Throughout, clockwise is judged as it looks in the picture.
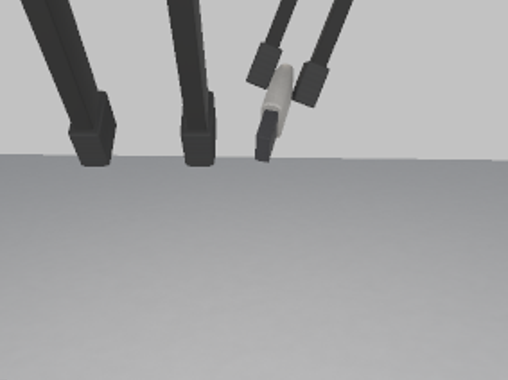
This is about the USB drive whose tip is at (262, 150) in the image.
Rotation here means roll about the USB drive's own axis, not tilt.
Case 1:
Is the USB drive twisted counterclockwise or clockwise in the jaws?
counterclockwise

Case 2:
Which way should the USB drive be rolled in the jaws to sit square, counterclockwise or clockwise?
clockwise
